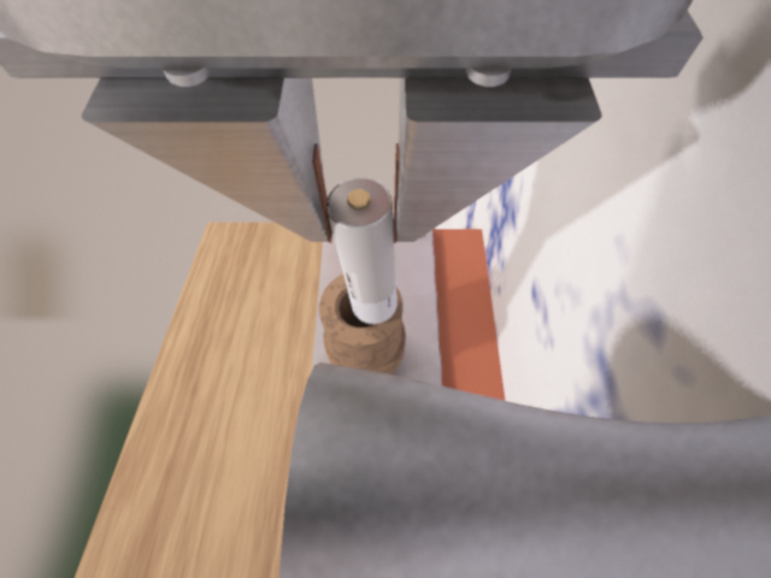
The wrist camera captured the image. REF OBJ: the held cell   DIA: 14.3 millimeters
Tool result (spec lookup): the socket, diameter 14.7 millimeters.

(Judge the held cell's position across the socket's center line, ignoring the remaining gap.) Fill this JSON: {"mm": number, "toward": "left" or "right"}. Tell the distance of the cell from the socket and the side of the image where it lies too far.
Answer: {"mm": 4.4, "toward": "right"}
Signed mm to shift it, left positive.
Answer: 4.4 mm
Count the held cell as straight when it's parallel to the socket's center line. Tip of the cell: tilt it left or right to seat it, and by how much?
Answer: Left by 3°
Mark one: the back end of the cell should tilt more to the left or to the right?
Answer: right
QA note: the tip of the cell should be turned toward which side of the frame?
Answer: Left
